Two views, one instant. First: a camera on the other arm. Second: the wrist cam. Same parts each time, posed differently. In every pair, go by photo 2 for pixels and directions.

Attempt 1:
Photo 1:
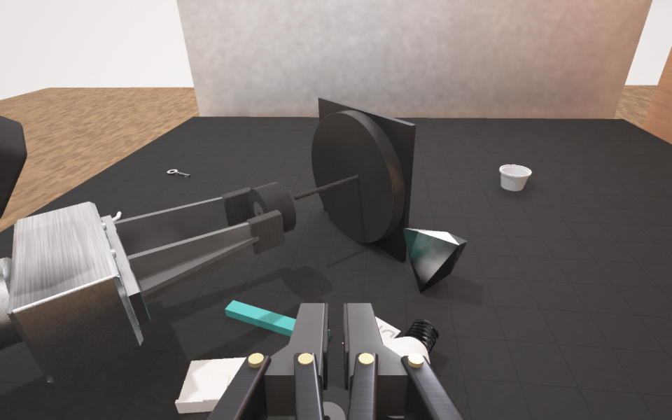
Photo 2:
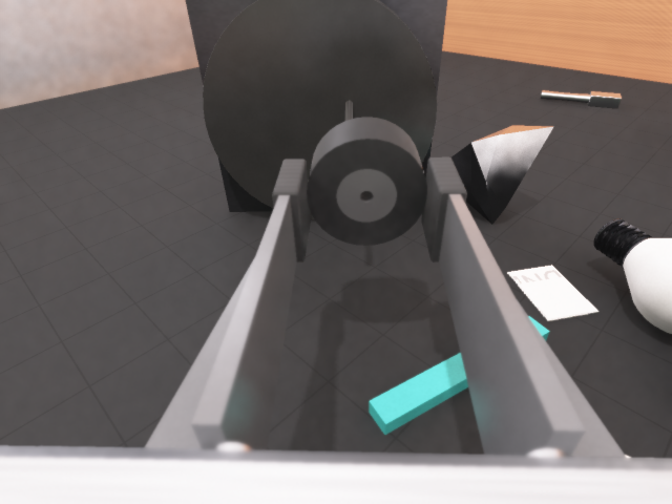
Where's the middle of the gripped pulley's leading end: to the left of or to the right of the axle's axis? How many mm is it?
Right, 6.2 mm
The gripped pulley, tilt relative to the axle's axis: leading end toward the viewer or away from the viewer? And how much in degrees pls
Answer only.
0°
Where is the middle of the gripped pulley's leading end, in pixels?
[365, 169]

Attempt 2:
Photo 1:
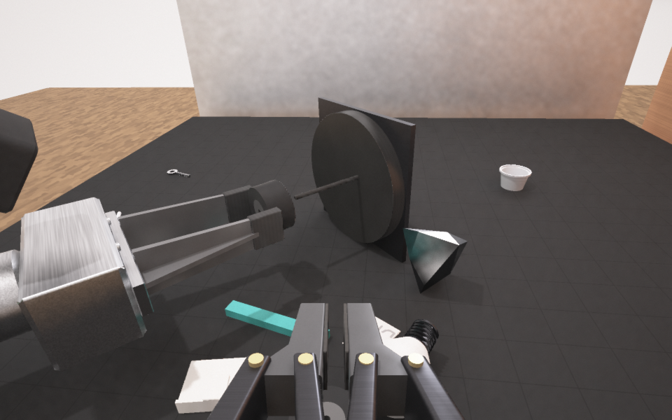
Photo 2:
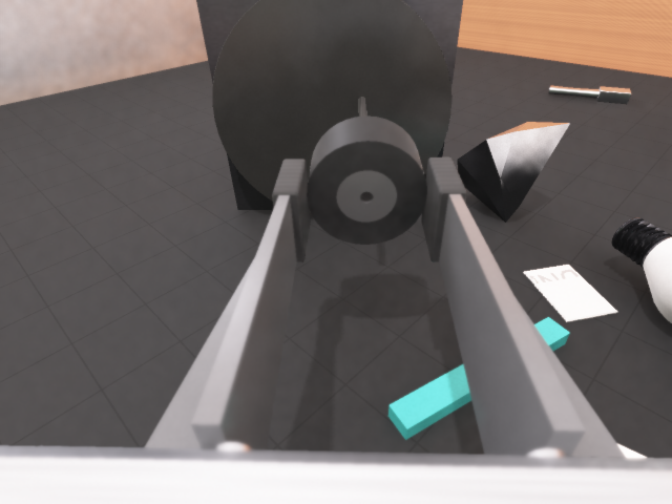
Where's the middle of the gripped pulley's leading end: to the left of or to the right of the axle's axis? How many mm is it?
Left, 0.3 mm
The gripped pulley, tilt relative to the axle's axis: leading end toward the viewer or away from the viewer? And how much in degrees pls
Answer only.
Toward, 2°
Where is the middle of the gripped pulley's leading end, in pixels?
[364, 167]

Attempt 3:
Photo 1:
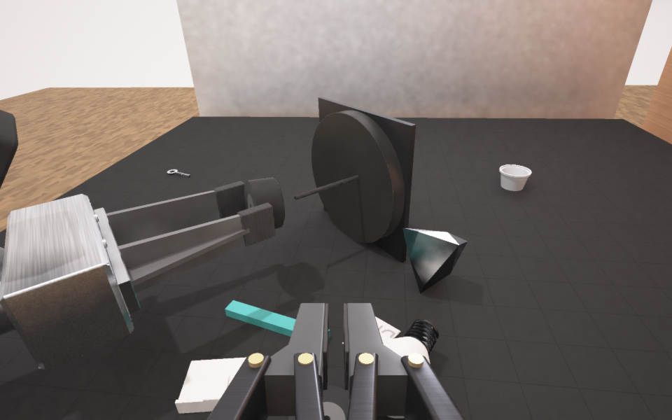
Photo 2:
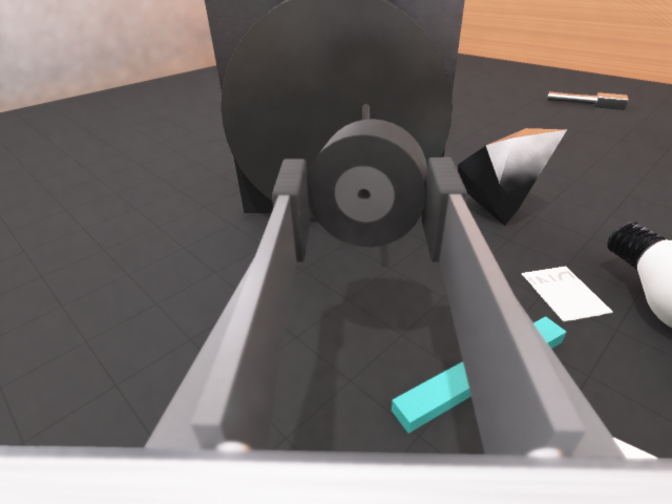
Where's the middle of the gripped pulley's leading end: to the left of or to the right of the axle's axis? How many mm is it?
Right, 0.8 mm
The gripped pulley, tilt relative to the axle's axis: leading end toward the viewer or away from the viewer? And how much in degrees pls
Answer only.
Away, 6°
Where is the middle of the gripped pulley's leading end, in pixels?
[372, 173]

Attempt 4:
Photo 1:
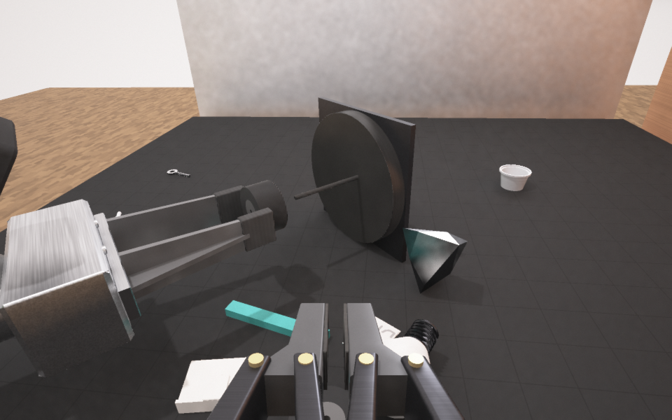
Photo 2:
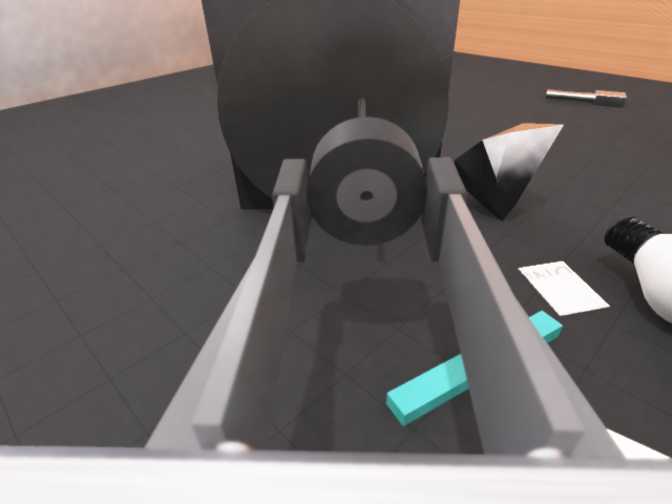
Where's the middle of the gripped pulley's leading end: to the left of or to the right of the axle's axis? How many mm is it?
0.0 mm
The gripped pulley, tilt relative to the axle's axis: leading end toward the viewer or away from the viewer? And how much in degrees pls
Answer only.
0°
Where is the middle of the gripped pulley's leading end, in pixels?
[365, 169]

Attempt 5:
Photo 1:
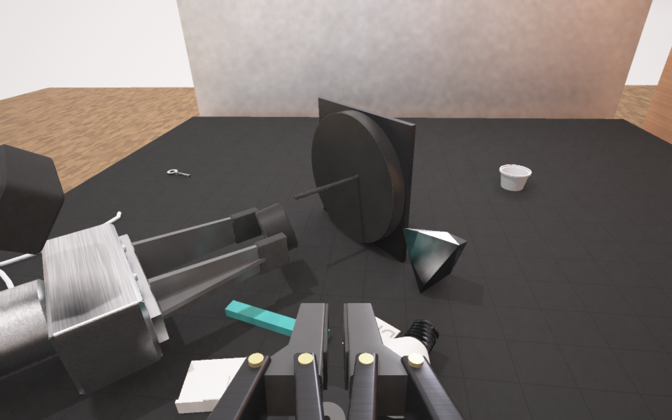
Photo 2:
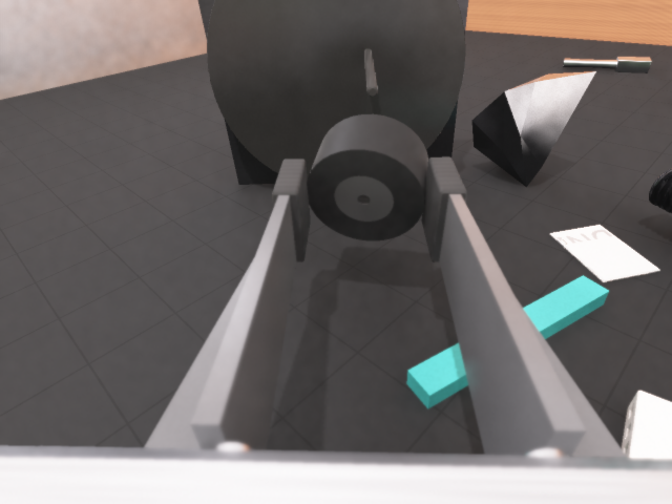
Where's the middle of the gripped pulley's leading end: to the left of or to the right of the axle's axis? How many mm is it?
Left, 2.1 mm
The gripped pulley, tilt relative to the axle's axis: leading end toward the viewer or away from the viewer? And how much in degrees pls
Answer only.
Toward, 11°
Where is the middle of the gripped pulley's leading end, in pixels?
[373, 162]

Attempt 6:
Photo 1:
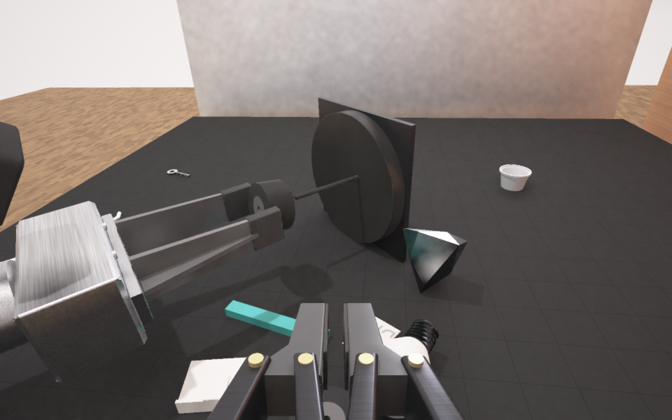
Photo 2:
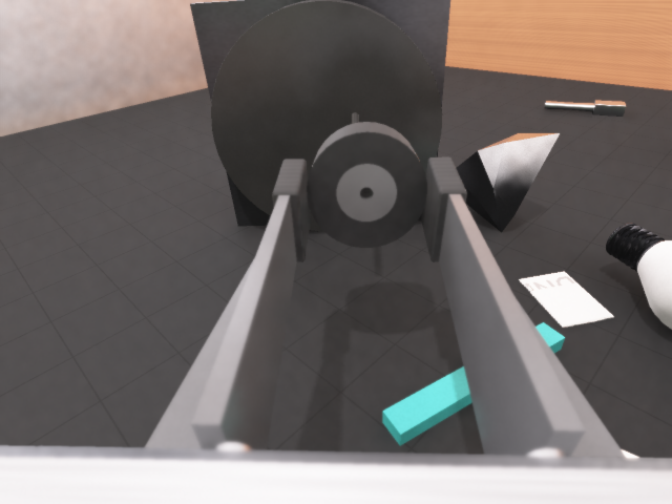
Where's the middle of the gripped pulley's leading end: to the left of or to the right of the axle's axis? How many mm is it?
Right, 3.6 mm
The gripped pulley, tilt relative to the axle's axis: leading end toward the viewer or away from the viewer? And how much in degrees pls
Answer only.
Away, 8°
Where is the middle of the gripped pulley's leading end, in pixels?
[365, 176]
